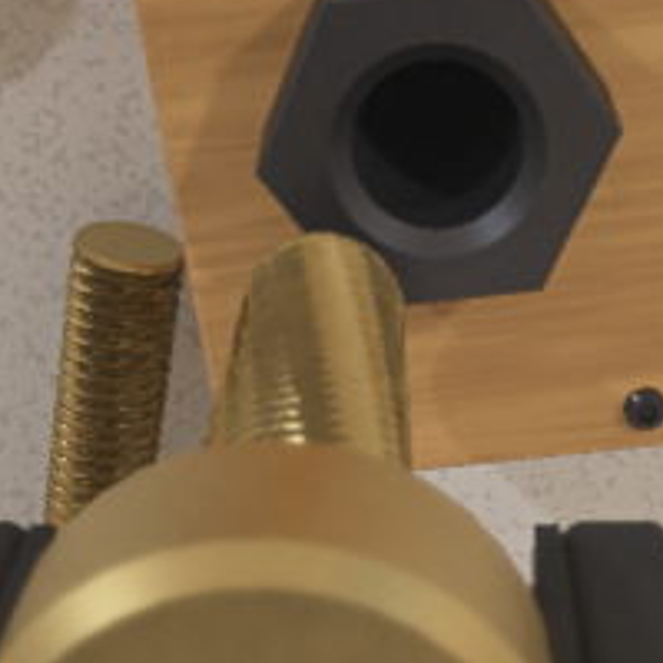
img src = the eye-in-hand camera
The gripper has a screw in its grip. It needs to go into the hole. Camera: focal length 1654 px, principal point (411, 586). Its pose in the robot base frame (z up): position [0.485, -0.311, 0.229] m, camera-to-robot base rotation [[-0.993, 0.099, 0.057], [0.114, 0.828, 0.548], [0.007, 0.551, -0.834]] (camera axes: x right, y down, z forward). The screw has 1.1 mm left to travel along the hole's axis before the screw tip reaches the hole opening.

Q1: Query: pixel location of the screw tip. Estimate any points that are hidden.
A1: (324, 310)

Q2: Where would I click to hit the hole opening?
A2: (437, 153)

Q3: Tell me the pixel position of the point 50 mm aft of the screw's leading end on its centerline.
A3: (301, 511)

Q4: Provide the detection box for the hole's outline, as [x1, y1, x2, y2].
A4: [349, 65, 525, 237]

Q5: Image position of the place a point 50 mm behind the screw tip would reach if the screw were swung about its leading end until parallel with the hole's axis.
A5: (298, 595)

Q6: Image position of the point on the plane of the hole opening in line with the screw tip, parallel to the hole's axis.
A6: (324, 305)

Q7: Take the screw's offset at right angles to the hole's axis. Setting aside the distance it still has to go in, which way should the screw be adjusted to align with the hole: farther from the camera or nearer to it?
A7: Nearer

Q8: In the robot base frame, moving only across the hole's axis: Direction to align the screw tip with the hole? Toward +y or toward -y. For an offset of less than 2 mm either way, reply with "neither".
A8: -y

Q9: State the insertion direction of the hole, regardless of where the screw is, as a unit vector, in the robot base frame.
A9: [0.00, 0.00, -1.00]

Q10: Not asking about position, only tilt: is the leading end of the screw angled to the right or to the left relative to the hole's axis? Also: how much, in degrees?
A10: 0°

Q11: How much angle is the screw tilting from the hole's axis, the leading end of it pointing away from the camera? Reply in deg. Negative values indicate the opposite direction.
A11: 8
